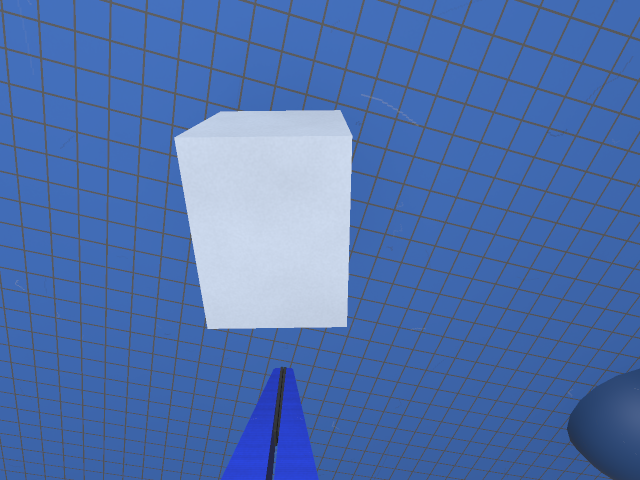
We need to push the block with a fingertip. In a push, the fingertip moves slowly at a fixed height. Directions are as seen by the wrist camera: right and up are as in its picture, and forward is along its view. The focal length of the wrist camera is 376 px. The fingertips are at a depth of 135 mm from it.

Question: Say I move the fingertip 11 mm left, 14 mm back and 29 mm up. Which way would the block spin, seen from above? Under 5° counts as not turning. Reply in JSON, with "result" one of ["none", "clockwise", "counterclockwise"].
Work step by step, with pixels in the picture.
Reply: The push goes from (283, 373) to (246, 298).
In the picture, it goes mostly up.
The center of mass is at (279, 211). Projected to the push's height, it's at (274, 231).
The push's line passes left of the center of mass.
Pushing up, left of the center of mass, turns it clockwise.
Answer: {"result": "clockwise"}

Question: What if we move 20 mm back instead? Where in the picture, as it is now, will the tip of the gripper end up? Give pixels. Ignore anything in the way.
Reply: (277, 397)

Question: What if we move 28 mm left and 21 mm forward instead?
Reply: (221, 355)

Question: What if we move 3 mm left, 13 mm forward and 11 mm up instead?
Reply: (280, 334)

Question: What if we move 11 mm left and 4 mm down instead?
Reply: (252, 385)
